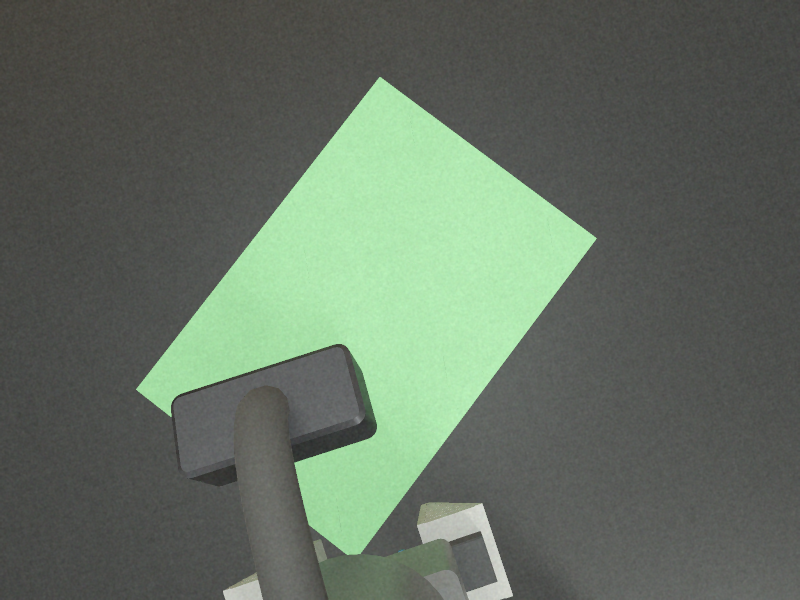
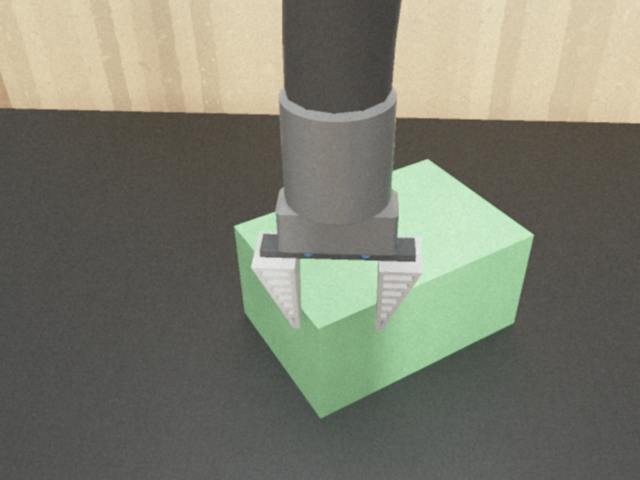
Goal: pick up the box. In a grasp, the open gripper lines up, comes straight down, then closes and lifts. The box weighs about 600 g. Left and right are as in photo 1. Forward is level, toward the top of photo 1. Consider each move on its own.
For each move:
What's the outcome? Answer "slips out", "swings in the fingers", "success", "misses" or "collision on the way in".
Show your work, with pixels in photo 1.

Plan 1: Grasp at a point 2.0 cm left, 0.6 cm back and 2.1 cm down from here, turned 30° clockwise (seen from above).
Open fingertips: (289, 523) and (385, 543)
Their height above the table: 7.2 cm
Way in: clear.
The fingers overlap it by 2.3 cm from their tips.
They meet a corner or a slope.
That's too steep for friction to hold.
Answer: slips out

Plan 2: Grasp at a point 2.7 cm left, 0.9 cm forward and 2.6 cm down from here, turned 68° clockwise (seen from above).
Open fingertips: (294, 461) and (356, 536)
Their height above the table: 6.7 cm
Way in: a finger hits the box at (294, 465).
Answer: collision on the way in
